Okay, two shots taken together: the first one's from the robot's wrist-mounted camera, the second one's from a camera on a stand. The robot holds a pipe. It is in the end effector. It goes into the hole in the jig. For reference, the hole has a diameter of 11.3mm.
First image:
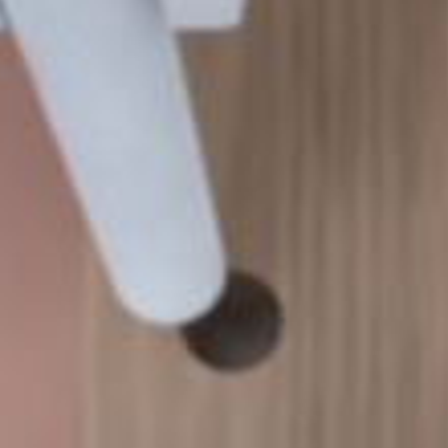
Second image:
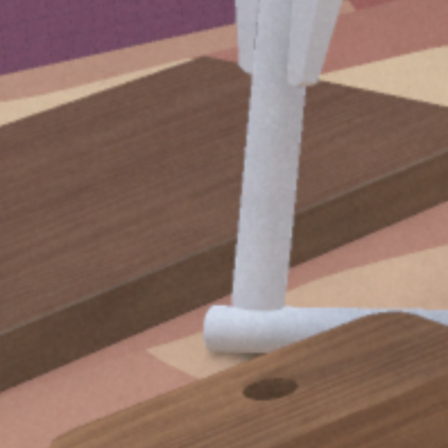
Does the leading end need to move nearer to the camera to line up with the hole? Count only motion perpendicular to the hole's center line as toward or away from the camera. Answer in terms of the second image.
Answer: yes
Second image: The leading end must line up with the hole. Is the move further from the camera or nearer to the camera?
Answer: nearer
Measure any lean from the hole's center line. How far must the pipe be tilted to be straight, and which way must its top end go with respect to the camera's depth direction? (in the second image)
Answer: 4.6 degrees, top end toward the camera
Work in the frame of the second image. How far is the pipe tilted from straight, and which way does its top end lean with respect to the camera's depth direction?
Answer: 4.6 degrees, top end away from the camera
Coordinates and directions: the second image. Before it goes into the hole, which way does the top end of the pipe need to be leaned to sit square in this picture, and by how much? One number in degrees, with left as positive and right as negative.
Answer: 10.5°
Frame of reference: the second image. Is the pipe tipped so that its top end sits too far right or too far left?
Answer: right
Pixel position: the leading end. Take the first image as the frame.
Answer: (169, 271)
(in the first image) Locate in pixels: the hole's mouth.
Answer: (231, 321)
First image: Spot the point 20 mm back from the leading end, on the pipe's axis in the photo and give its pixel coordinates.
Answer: (140, 178)
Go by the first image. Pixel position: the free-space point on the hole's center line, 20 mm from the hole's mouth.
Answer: (204, 283)
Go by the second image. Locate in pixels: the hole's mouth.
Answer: (270, 389)
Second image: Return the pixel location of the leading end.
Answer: (258, 304)
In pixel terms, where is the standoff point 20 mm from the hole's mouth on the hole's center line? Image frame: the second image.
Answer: (261, 298)
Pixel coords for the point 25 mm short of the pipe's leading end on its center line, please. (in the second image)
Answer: (269, 186)
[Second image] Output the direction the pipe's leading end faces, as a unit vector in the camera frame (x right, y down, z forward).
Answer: [-0.12, 0.99, 0.12]
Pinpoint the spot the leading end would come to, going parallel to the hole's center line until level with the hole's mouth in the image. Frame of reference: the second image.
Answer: (266, 382)
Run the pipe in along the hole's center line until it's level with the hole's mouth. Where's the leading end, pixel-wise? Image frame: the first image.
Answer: (195, 305)
